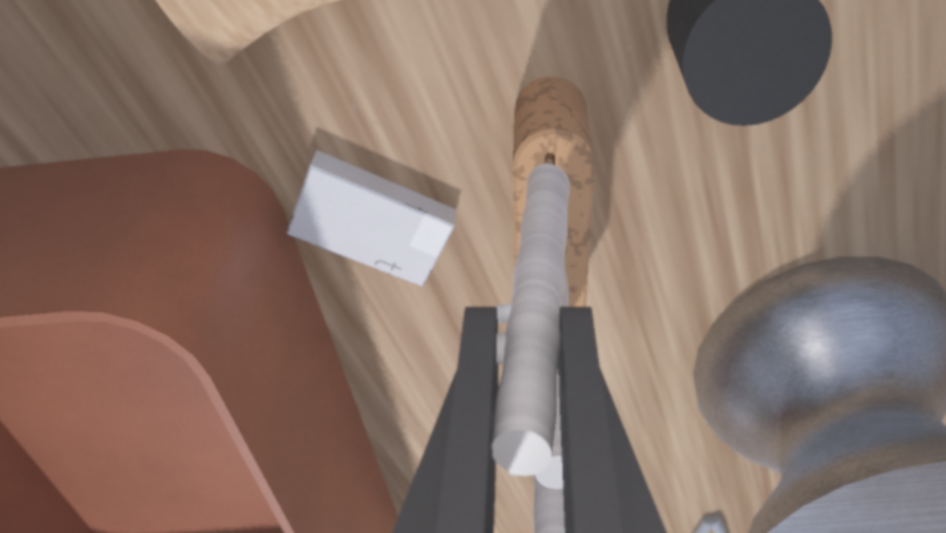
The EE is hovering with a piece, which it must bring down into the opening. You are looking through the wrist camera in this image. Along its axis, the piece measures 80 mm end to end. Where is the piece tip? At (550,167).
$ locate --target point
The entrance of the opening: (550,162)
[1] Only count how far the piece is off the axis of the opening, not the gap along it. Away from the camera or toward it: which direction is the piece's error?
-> Toward the camera.
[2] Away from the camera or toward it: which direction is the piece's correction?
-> Away from the camera.
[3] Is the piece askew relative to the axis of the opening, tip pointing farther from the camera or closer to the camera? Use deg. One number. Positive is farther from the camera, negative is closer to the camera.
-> 0
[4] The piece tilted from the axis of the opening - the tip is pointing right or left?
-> Right
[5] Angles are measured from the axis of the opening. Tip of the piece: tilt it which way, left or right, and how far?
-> 4° to the left
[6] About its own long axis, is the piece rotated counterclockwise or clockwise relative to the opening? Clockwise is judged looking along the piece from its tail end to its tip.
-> Counterclockwise
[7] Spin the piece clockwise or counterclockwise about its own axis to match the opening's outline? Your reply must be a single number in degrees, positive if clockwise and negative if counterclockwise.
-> 13
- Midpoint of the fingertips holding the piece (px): (528,326)
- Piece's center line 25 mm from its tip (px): (543,232)
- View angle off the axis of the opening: 28°
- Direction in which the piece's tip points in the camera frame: [0.06, -0.67, 0.74]
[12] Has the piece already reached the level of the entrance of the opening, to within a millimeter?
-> No
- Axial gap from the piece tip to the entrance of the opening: 15 mm
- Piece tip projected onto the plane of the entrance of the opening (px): (548,136)
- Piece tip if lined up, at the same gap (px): (551,195)
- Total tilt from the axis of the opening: 4°
